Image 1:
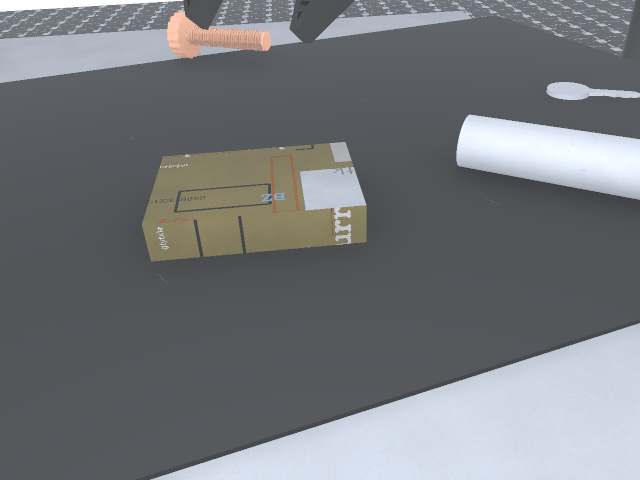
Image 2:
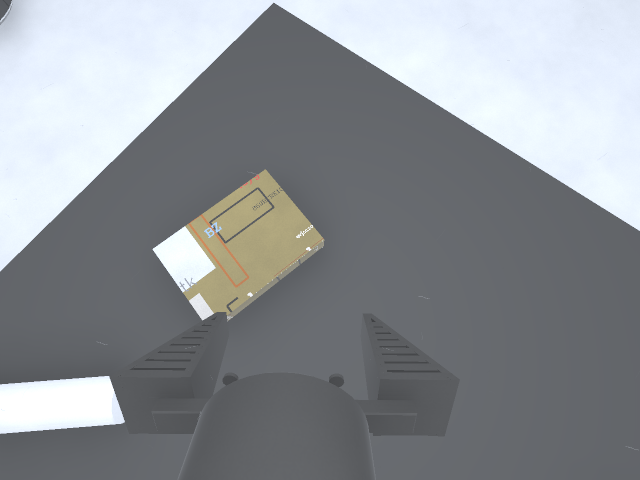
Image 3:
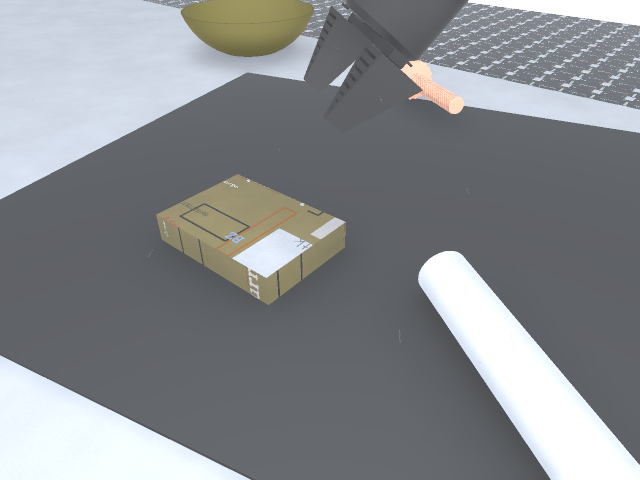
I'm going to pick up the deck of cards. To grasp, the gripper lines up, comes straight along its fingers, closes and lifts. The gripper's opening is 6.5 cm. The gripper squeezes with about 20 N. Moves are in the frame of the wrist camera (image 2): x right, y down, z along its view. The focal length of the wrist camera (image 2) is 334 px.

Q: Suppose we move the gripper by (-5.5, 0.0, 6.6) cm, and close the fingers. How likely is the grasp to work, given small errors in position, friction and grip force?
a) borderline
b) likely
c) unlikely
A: c
